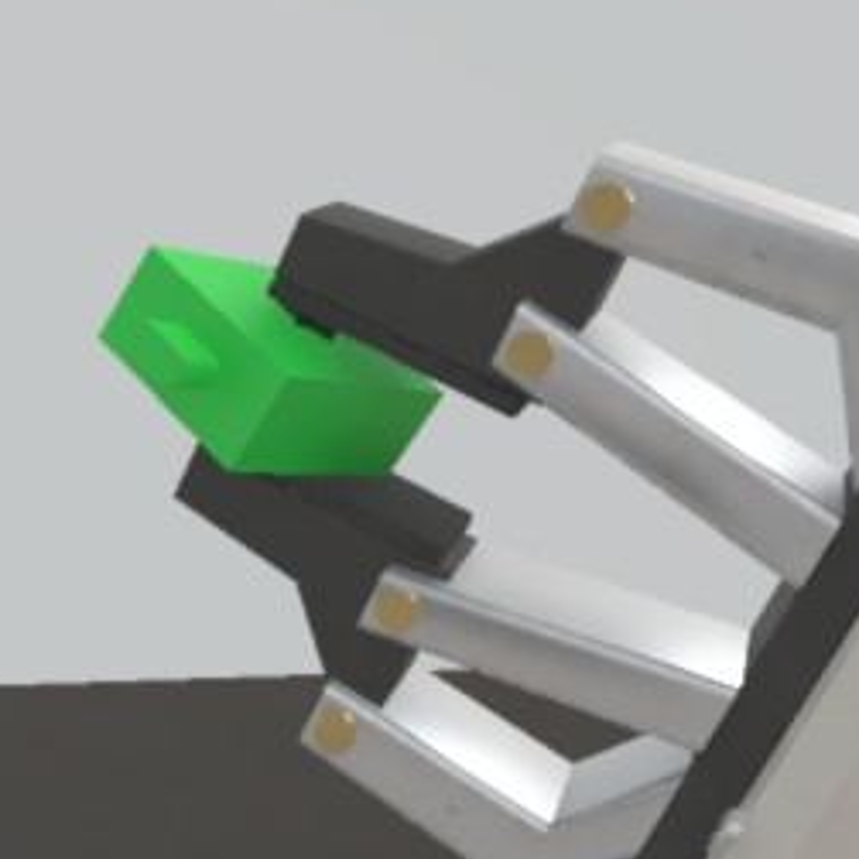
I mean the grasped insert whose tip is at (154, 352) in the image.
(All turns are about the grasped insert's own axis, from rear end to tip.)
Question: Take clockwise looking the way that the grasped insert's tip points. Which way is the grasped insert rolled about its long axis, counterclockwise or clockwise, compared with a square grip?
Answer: counterclockwise
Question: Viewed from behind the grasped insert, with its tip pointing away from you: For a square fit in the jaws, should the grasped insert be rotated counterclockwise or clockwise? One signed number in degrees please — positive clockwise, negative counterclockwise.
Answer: +8.0
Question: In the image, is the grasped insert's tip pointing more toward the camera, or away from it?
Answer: toward
